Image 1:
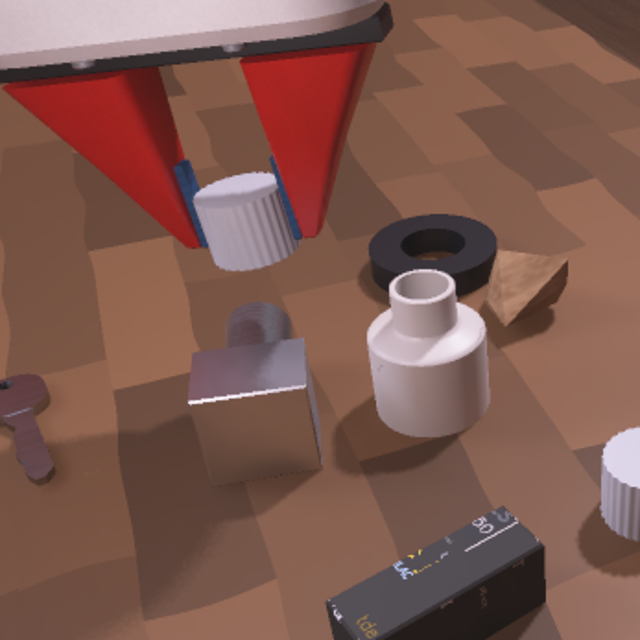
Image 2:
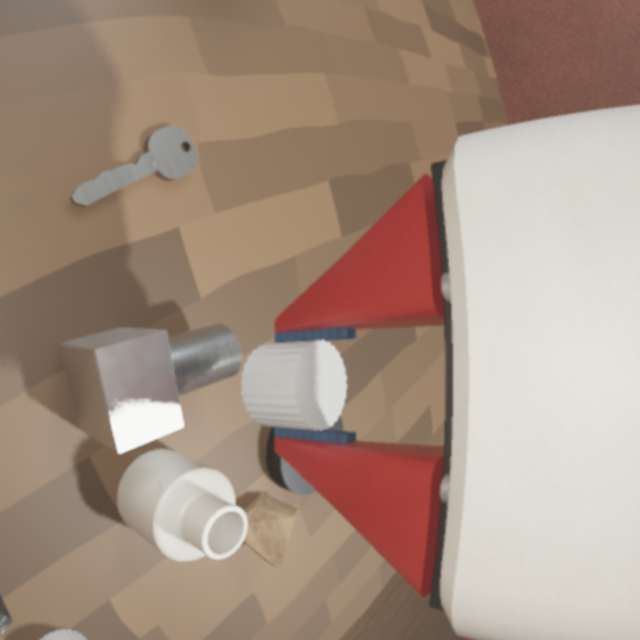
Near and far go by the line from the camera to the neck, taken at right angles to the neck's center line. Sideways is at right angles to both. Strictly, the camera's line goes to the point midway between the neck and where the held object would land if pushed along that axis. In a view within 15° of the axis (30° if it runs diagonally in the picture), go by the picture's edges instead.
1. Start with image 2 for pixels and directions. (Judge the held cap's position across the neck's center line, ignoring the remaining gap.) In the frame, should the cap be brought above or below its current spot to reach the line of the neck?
Below
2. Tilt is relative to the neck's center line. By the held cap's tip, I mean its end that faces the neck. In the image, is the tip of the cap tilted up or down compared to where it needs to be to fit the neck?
down
